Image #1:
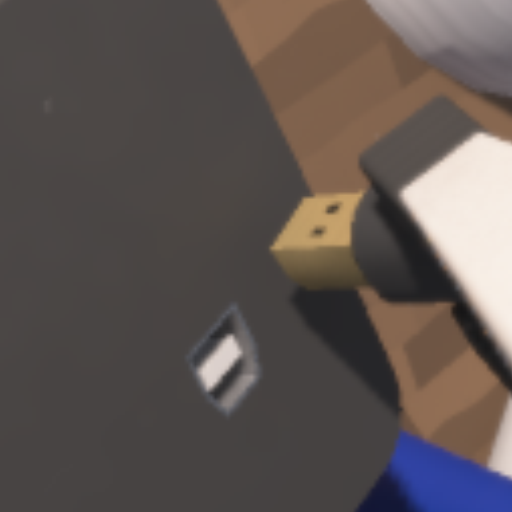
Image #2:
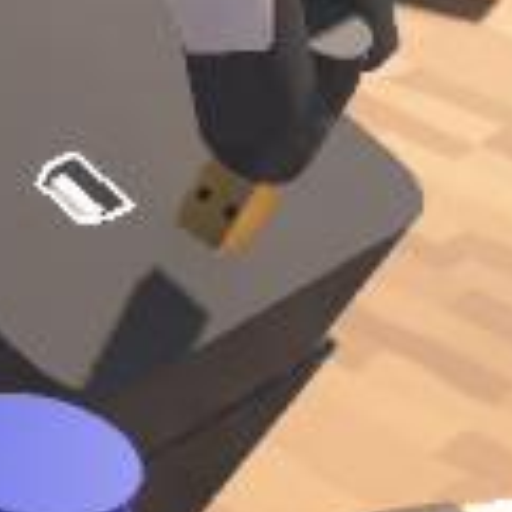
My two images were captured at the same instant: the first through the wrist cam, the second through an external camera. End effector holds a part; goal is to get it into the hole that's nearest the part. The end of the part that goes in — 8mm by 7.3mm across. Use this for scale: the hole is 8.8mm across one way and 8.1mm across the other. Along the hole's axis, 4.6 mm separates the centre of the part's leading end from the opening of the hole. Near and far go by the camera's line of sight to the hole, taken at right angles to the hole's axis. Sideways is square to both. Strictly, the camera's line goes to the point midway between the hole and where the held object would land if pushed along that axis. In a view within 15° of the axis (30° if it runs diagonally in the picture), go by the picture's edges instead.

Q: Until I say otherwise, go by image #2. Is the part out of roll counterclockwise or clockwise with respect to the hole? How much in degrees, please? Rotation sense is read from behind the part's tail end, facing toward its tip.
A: 9.3° counterclockwise
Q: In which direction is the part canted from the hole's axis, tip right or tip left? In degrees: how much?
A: 3.7° right
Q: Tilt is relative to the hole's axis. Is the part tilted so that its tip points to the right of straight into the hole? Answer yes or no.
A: yes
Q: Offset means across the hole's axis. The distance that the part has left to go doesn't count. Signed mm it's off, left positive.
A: -14 mm
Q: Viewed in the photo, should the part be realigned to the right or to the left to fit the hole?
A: Left
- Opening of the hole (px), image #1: (227, 363)
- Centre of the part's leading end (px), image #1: (302, 247)
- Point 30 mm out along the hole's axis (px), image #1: (462, 351)
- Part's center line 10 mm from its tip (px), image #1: (372, 243)
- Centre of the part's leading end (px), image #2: (209, 226)
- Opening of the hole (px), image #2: (80, 190)
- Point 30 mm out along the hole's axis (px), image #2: (203, 4)
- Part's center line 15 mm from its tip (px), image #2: (267, 129)
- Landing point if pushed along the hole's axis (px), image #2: (190, 252)
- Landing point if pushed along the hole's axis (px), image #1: (270, 250)
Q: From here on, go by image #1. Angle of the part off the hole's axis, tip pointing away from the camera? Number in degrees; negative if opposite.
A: +3.4
